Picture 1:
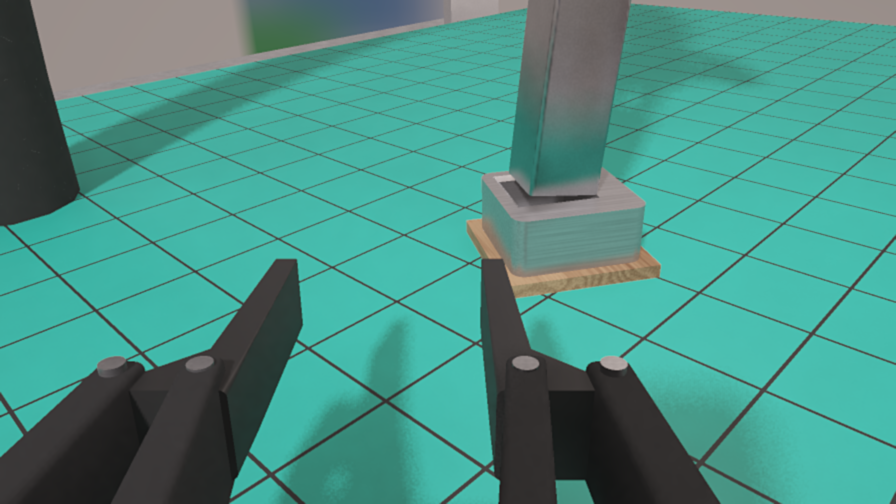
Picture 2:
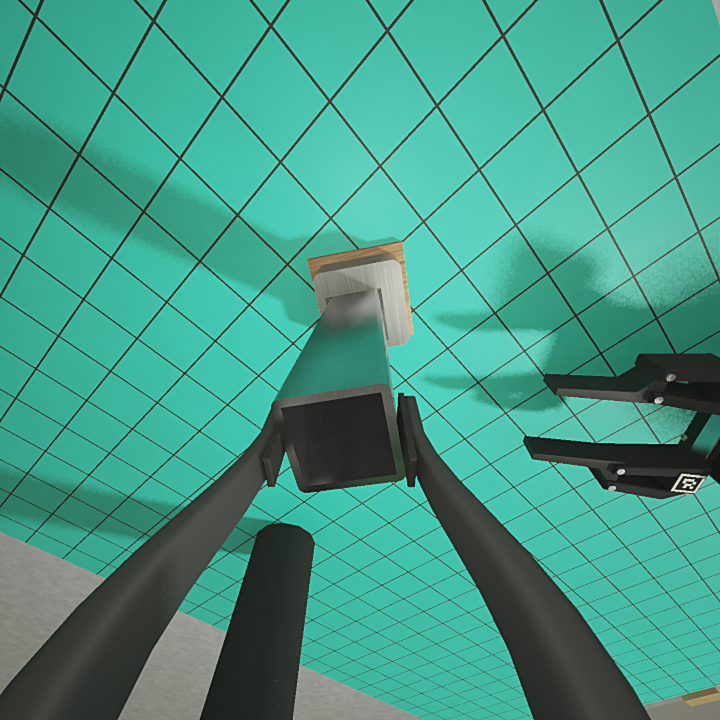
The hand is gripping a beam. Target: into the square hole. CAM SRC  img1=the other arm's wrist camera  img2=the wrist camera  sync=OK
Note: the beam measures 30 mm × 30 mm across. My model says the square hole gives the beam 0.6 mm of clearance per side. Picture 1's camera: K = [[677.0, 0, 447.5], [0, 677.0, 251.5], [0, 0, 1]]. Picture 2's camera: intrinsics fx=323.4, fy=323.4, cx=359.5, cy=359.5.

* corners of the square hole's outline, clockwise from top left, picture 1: [498, 177], [565, 170], [593, 196], [521, 205]
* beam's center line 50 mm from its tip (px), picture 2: [354, 341]
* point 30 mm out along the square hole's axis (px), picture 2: [357, 338]

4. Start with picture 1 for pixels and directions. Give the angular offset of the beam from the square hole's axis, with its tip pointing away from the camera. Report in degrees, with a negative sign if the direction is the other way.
-2

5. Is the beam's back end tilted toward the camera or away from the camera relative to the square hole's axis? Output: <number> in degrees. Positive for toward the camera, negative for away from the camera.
-2
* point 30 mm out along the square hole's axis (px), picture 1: [547, 118]
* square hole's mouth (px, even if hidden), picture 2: [357, 319]
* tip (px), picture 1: [551, 182]
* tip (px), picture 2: [358, 316]
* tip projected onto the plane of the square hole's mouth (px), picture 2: [358, 315]

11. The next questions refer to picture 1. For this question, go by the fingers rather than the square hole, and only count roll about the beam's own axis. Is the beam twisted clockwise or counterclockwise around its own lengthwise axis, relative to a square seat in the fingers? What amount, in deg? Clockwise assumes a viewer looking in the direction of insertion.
counterclockwise, 10°
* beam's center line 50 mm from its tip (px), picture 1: [569, 62]

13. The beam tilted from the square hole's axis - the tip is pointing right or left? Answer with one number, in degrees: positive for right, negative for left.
-5

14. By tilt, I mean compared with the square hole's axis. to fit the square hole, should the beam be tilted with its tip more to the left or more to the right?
right
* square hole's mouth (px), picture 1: [544, 186]
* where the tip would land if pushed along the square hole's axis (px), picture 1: [551, 186]
